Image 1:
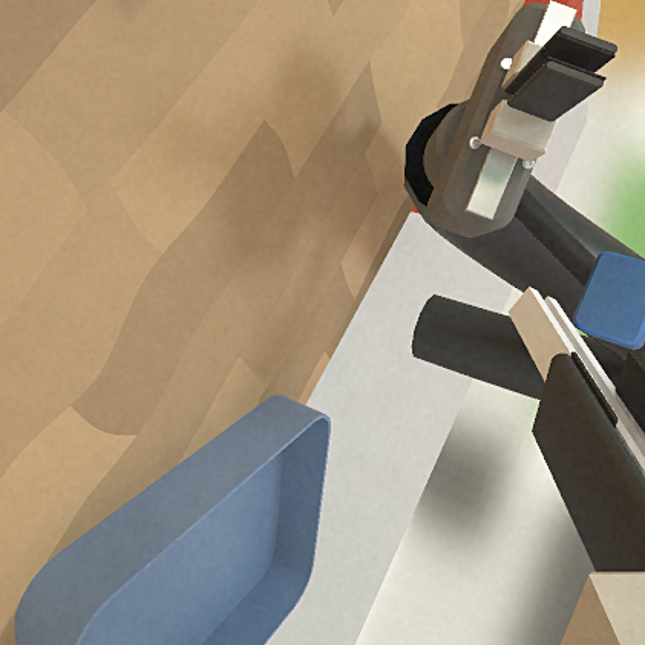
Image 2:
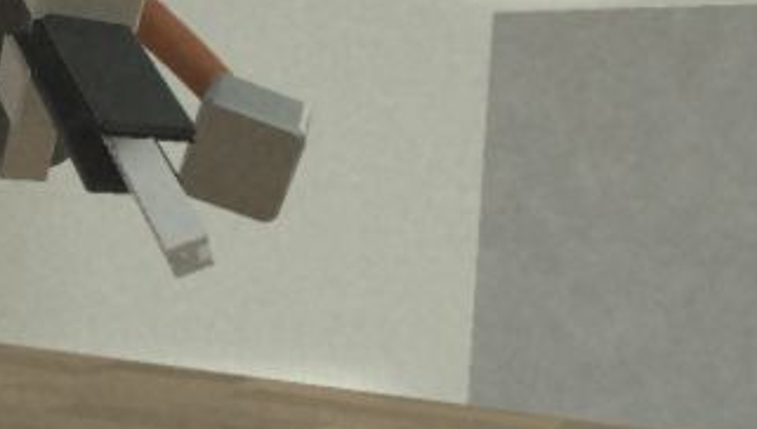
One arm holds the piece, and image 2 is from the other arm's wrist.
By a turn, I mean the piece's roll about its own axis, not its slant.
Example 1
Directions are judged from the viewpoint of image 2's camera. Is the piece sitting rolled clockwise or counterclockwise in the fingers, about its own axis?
Counterclockwise
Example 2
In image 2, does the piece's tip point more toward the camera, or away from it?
Toward
